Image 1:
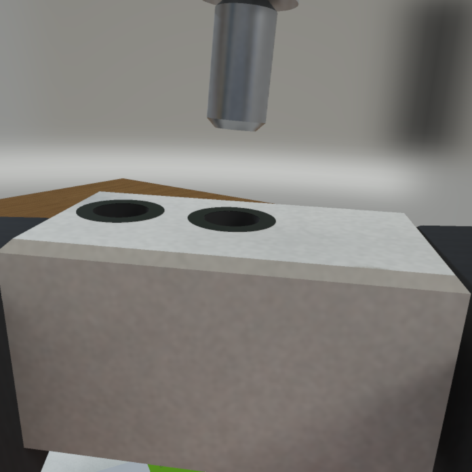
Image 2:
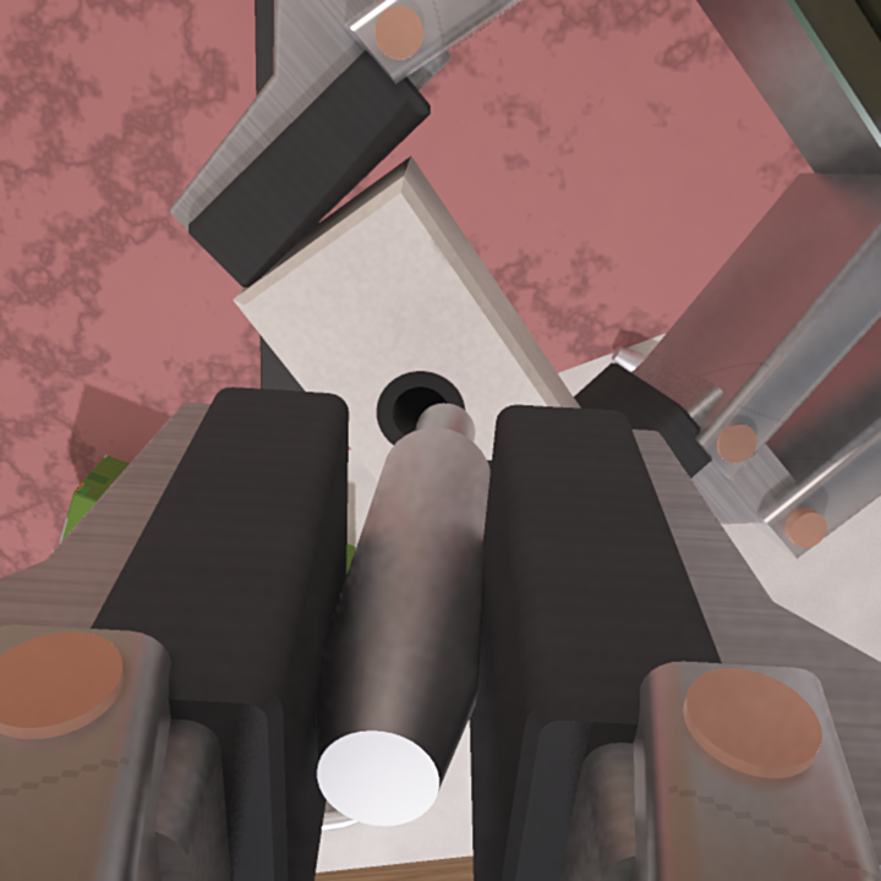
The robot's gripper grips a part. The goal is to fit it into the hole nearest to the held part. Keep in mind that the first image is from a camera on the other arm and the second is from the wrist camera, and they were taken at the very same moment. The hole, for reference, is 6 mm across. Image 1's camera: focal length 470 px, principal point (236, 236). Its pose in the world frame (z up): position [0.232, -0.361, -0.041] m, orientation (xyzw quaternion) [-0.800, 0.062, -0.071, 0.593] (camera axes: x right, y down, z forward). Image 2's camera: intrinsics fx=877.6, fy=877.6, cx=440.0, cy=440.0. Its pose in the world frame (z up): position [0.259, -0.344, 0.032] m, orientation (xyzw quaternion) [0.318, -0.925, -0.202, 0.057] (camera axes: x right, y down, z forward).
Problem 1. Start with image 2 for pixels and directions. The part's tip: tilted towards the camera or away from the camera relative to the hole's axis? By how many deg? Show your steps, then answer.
If it were straight, the part would be seen about 22° from end-on
It's seen about 22° from end-on
Its tail end leans 22 - 22 = 0°
Answer: 0°
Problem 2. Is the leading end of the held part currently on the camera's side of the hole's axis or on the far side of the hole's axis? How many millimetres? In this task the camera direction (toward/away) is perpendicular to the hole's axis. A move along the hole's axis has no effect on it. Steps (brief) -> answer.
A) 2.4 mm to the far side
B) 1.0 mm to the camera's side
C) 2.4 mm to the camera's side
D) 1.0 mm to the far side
Image 2: tip at (446, 427), hole at (420, 413)
Image 1: tip at (235, 129), hole at (231, 218)
Let g be the gap along the axis, d the offset away from image 2's camera, and s the offset to the right in image 2
s ≈ 2.6 mm
In image 2 it looks 1.2 mm out along the axis: 0.37 g + 0.93 d - 0.04 s = 1.2
In image 1 it looks 8.3 mm out along the axis: 0.96 g + 0.19 d - 0.2 s = 8.3
Solving: g = 9.7 mm, d = -2.4 mm
Answer: C
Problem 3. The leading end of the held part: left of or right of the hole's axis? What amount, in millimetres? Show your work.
Tip at (446, 427), hole at (420, 413)
Gap along the axis ≈ 9.7 mm
Pushed straight in, it lands at (446, 392)
Its miss has a component of 24.5 px right
Scale that way ≈ 9.57 px/mm
Offset = 24.5 / 9.57 = 2.6 mm
Answer: right, 2.6 mm
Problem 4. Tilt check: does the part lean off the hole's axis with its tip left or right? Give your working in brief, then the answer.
Tip at (446, 427)
30 mm back along its center line: (411, 608)
If it were straight, that would be at (447, 610)
The difference has a component of 36.5 px left
At about 16.03 px/mm, that's 36.5 / 16.03 = 2.3 mm
Its tail end leans asin(2.3 / 30) = 4° that way, so its tip points right
Answer: right
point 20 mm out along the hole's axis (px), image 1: (240, 12)
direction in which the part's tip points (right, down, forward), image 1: [-0.09, 0.96, 0.26]
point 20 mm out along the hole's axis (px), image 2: (415, 500)
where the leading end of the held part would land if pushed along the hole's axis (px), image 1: (231, 228)
